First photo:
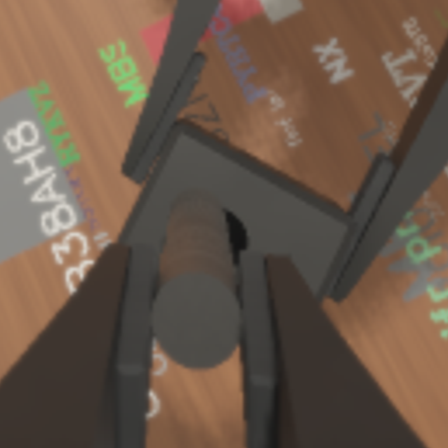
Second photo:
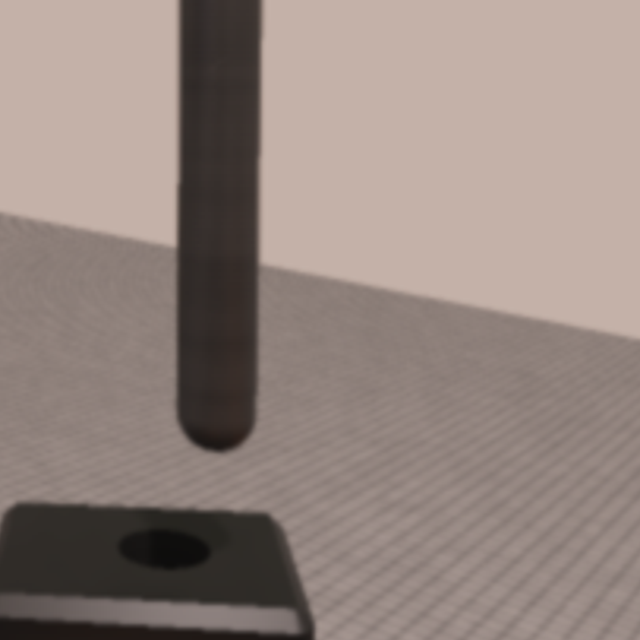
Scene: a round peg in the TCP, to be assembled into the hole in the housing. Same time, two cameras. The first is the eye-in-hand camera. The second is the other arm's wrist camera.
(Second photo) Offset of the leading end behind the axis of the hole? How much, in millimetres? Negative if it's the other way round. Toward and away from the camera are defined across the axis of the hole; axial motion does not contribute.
-3
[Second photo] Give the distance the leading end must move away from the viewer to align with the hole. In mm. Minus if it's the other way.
3
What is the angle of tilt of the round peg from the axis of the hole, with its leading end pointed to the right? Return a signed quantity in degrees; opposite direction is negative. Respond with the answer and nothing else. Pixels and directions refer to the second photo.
0
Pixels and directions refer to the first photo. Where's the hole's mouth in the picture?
(216, 239)
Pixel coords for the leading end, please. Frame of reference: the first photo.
(197, 212)
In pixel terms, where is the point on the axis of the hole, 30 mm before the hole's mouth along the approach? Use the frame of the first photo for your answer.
(219, 274)
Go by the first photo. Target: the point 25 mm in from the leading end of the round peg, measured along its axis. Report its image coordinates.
(197, 238)
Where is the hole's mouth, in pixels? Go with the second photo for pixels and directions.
(164, 548)
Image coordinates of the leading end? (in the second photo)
(215, 449)
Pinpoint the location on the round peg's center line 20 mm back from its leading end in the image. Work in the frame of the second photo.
(218, 243)
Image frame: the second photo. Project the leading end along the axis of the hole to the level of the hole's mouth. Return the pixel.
(214, 565)
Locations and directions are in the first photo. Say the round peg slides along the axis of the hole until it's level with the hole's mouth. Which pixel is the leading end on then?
(197, 203)
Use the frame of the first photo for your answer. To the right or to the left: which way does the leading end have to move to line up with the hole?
right
